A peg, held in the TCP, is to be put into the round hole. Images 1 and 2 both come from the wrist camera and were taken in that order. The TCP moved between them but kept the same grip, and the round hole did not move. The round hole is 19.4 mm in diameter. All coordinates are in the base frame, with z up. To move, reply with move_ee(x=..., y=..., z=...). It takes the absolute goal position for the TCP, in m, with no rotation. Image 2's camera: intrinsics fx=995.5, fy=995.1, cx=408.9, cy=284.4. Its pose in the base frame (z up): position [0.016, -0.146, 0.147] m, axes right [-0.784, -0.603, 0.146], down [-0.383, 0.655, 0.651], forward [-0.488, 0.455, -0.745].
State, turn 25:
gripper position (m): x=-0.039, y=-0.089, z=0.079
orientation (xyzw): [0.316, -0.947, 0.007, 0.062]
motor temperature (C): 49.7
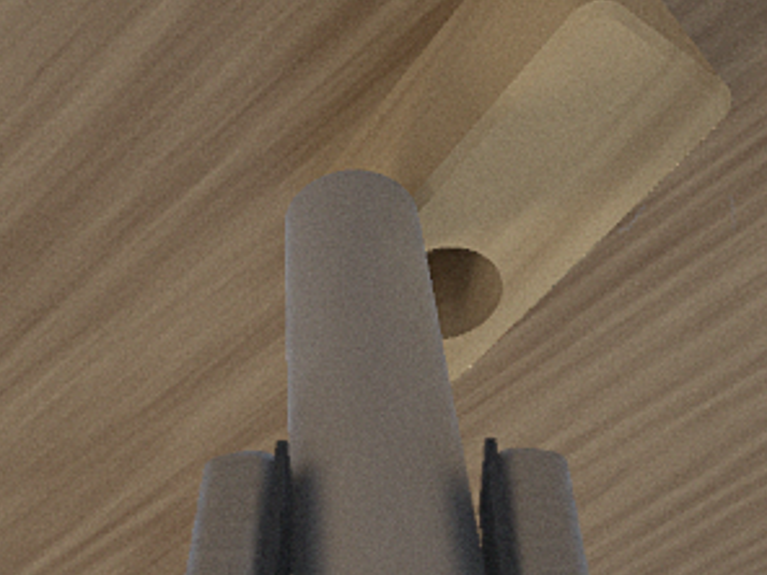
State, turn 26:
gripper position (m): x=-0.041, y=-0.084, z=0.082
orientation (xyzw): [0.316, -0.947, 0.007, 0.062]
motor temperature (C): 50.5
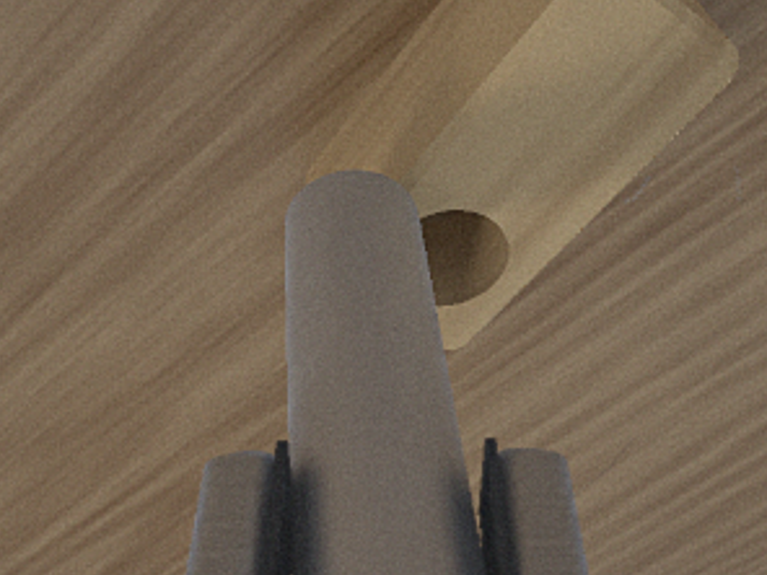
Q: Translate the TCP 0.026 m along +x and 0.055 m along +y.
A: move_ee(x=-0.015, y=-0.029, z=0.082)

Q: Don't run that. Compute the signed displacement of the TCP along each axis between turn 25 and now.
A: x=-0.002, y=0.005, z=0.003
